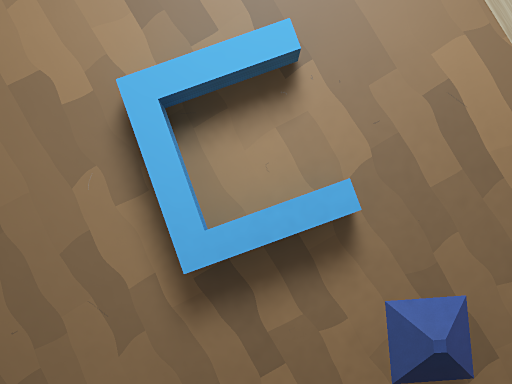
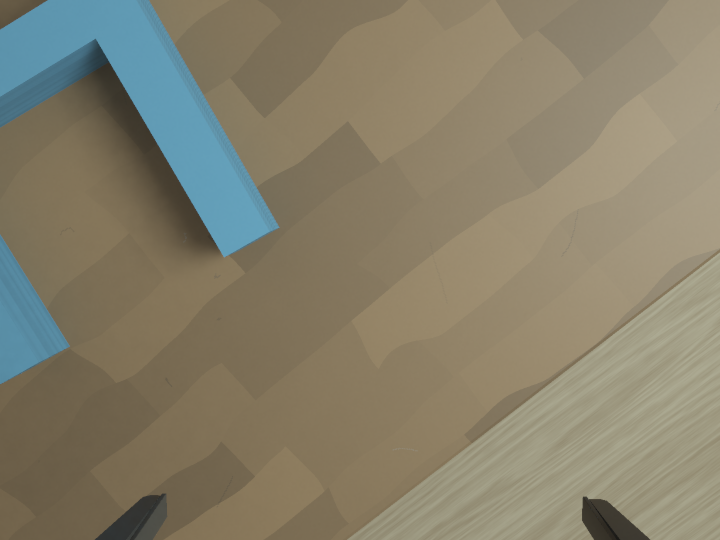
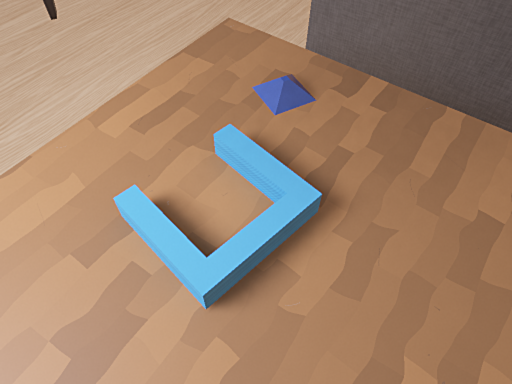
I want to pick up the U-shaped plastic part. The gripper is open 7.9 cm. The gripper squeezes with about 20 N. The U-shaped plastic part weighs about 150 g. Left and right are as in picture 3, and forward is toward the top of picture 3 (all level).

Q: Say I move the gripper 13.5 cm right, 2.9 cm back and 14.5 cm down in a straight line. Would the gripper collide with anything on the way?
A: Yes
